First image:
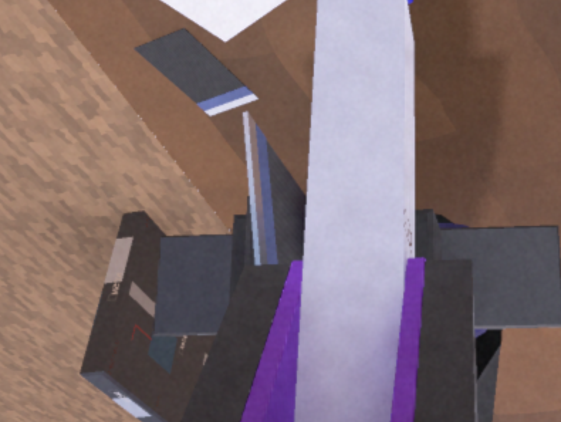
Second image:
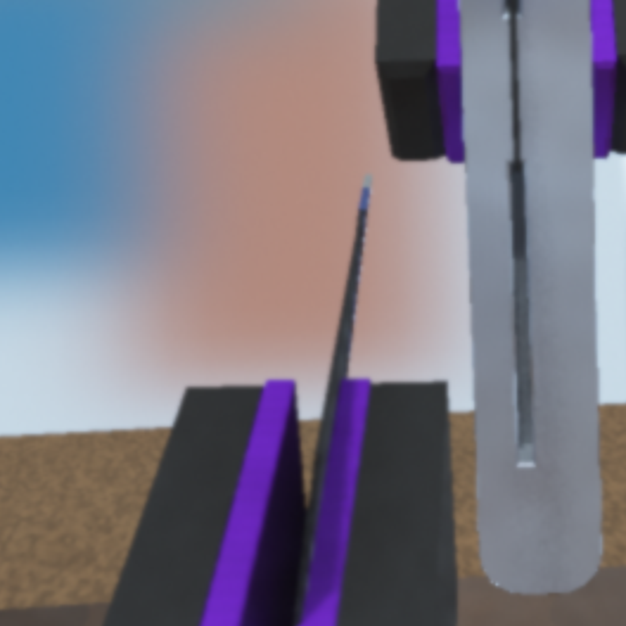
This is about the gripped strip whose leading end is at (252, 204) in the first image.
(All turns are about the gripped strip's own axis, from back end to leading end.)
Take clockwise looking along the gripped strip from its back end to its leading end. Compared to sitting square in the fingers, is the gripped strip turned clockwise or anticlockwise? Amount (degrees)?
9° clockwise

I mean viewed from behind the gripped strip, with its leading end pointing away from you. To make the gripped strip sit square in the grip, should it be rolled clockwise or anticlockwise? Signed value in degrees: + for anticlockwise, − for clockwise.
+9

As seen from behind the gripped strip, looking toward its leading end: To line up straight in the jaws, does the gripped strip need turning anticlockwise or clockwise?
Anticlockwise
